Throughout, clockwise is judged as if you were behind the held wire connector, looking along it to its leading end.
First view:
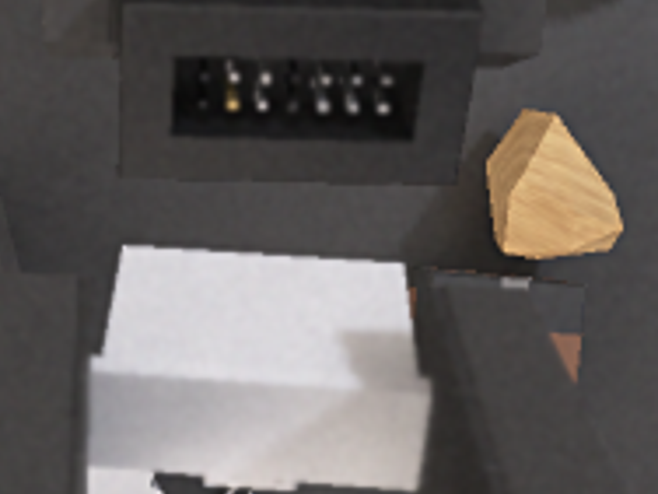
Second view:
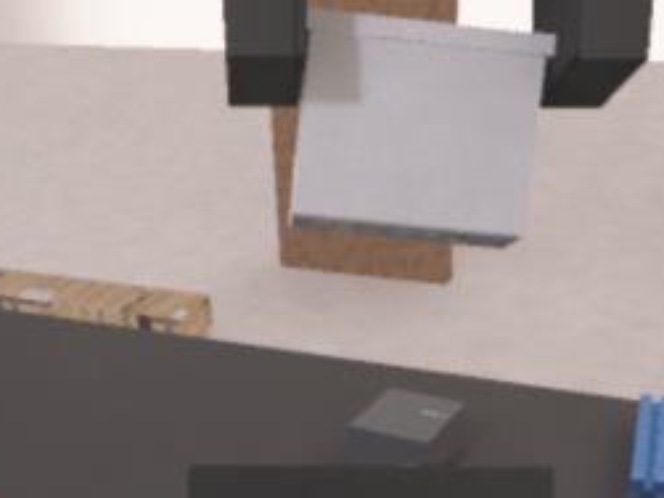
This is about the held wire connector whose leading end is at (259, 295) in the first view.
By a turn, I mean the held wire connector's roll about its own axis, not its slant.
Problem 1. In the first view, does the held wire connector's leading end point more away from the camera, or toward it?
Away

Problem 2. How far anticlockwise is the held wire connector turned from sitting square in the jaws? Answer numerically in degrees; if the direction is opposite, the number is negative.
1
